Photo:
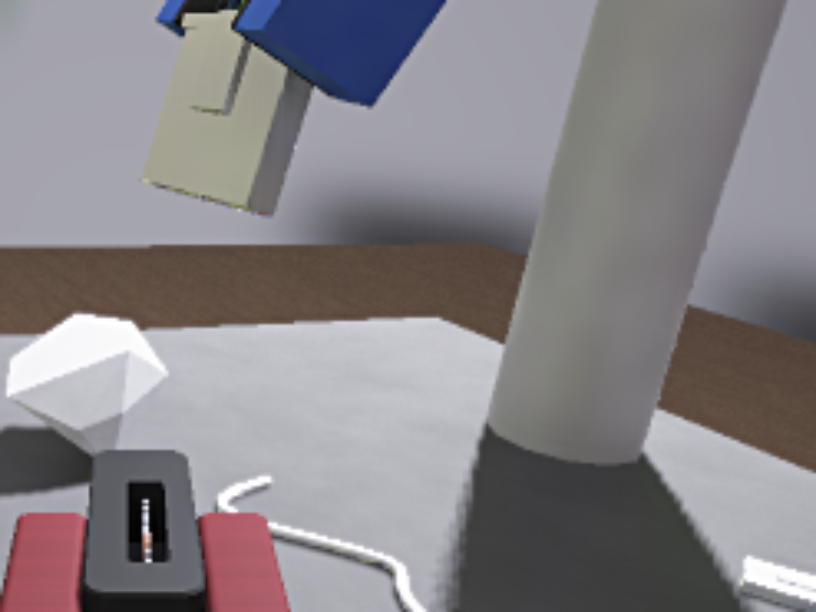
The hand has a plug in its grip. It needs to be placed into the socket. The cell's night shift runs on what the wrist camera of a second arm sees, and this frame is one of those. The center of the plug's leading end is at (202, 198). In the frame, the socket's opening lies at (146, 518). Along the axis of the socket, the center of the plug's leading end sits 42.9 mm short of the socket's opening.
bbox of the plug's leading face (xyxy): [138, 180, 274, 219]
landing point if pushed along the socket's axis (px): (197, 504)

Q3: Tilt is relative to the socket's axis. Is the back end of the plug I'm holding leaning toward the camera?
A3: No.

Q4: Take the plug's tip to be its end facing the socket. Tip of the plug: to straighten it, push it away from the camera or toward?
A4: Away

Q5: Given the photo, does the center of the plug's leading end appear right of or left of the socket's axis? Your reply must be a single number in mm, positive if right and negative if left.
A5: 7.0

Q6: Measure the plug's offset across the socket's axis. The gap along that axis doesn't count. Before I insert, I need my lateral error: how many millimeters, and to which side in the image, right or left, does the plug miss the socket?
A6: 7.0 mm, right

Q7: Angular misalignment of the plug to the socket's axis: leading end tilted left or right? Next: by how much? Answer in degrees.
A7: left, 16.5°

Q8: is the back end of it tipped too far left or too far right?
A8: right

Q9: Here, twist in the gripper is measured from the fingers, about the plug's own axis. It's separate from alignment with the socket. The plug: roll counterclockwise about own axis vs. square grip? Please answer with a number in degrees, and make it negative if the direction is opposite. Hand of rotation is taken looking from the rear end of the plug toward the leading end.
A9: 19.1

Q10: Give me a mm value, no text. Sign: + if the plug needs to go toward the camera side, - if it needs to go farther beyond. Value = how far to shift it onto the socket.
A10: 4.7

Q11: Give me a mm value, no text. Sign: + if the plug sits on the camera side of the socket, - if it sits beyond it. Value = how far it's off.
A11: -4.7

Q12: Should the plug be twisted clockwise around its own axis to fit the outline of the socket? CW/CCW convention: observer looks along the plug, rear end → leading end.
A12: yes
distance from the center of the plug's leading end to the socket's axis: 8.4 mm
